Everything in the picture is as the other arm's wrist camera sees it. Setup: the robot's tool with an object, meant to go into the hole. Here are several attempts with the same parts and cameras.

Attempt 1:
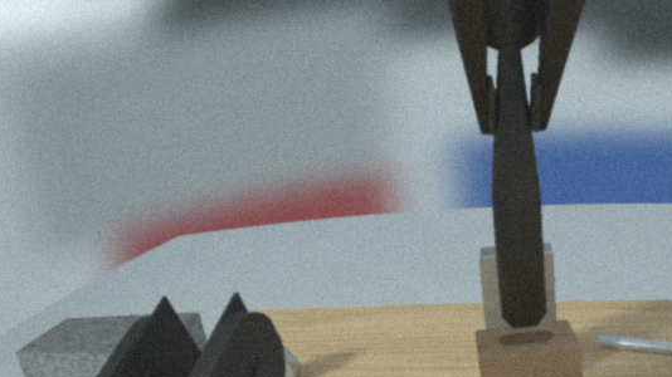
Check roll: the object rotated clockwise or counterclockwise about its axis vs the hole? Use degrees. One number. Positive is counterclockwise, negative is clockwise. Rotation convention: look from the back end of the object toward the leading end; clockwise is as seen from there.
0
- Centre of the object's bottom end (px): [525, 325]
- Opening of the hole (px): [526, 337]

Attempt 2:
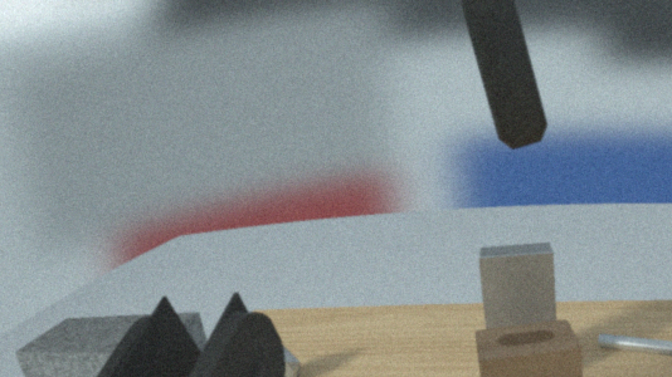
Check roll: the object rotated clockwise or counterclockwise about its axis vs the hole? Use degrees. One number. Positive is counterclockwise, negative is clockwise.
3
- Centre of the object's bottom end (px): [526, 145]
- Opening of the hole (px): [526, 337]

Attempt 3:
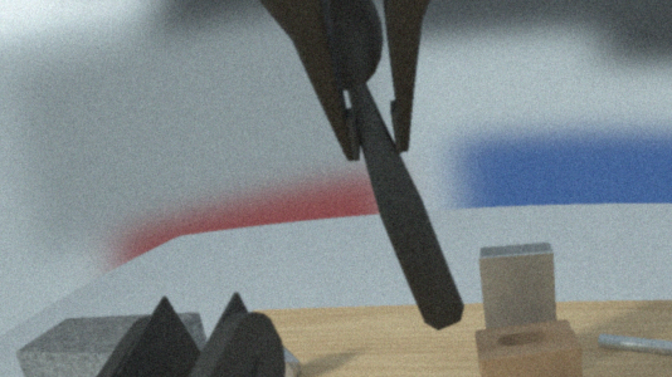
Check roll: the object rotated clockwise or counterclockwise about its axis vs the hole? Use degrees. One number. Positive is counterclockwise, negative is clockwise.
3
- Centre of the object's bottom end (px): [449, 325]
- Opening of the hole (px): [526, 337]

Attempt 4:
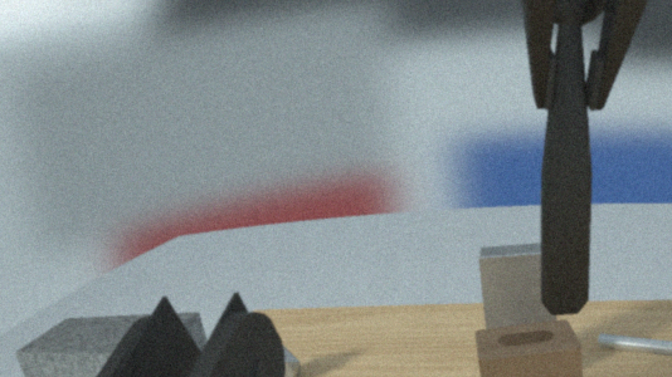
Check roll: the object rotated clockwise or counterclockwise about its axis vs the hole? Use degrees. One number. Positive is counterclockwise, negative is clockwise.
0
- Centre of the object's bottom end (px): [564, 313]
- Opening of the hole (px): [526, 337]

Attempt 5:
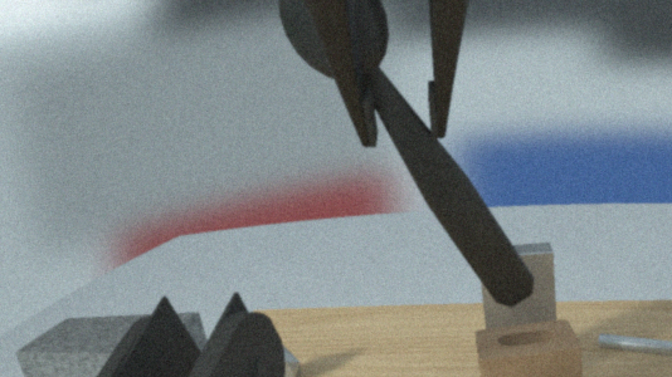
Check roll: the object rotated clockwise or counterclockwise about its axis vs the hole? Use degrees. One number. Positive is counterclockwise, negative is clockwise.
0
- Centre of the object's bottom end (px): [521, 299]
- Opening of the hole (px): [526, 337]

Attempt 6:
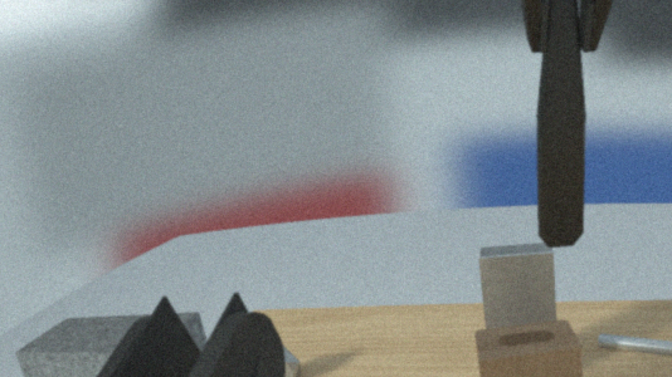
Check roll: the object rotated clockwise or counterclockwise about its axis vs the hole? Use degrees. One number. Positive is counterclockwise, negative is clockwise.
0
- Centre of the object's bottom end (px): [560, 245]
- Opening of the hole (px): [526, 337]

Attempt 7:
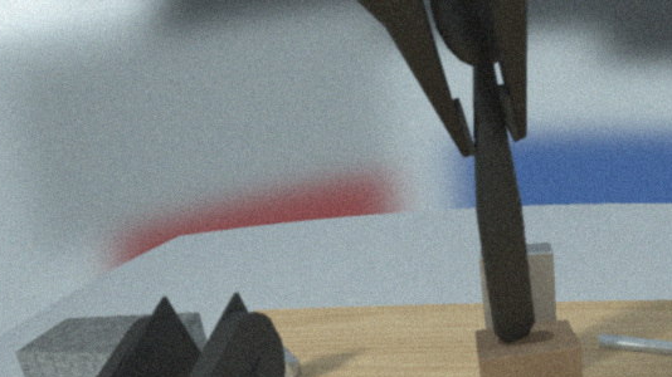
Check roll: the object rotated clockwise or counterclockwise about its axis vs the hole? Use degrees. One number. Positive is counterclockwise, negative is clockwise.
22
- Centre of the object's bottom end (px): [516, 338]
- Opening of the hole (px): [526, 337]
